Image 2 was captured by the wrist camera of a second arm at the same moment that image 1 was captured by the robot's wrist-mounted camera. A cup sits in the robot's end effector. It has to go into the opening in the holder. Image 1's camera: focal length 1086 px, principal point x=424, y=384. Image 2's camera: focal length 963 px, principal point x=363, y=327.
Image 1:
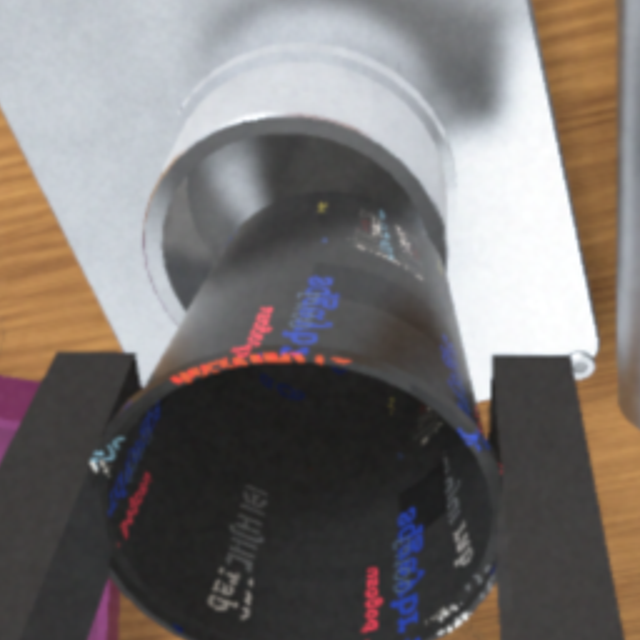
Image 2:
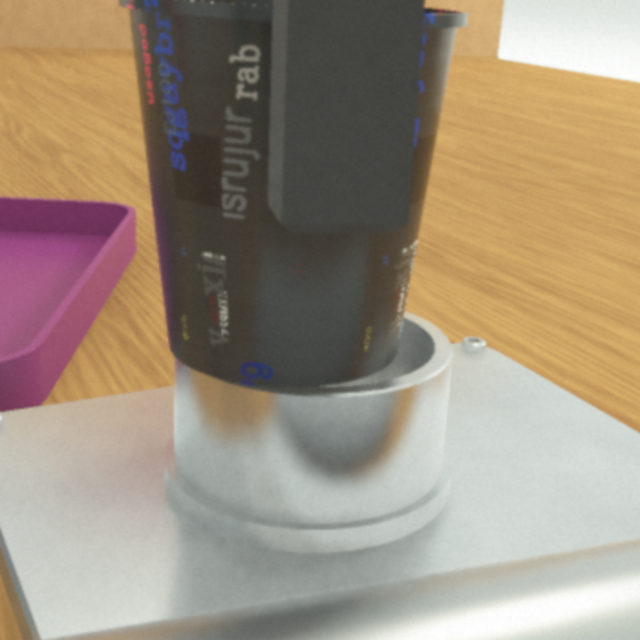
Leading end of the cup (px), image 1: x=332, y=299
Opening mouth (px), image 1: x=296, y=259
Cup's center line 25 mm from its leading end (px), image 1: x=321, y=380
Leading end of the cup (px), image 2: x=284, y=341
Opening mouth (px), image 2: x=314, y=337
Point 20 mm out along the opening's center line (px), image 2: x=319, y=237
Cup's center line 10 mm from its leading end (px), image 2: x=286, y=290
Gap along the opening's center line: 1.8 mm
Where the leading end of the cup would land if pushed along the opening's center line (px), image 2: x=284, y=351
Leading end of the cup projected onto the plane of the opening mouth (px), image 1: x=333, y=294
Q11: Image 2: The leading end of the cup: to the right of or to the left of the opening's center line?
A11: Left
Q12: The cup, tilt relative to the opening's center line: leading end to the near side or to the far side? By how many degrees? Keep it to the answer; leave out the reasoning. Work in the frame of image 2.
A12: 0 deg
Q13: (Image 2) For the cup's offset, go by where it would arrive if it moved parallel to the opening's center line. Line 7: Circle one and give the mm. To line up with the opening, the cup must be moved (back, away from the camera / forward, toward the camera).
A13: Back, away from the camera, 7.5 mm
